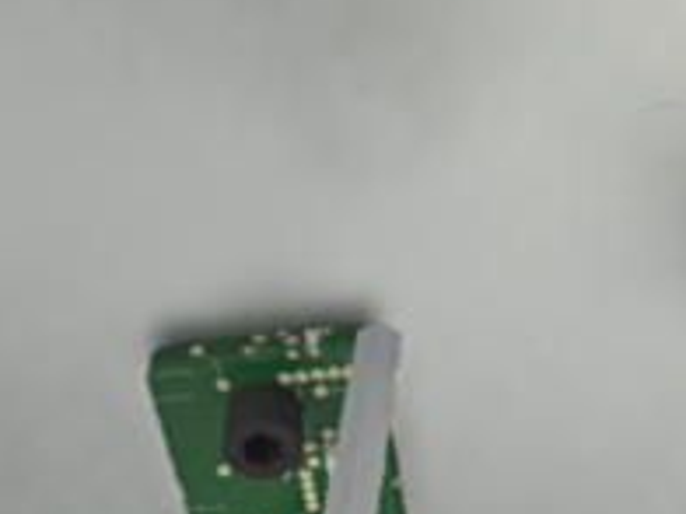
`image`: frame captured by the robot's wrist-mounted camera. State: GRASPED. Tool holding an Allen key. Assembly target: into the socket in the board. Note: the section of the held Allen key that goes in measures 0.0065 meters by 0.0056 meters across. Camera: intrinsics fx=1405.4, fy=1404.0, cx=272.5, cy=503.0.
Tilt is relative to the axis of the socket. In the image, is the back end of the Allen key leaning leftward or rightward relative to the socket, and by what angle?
Leftward, 6°

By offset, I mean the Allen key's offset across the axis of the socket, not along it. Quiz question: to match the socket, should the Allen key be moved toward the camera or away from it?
Away from it

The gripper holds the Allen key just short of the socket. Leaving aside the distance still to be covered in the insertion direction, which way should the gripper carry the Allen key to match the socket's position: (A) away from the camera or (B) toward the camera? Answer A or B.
A

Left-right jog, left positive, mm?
15.8 mm

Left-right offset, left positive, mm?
-15.8 mm

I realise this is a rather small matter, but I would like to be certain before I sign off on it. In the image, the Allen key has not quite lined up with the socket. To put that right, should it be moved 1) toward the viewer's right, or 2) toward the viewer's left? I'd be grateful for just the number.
2
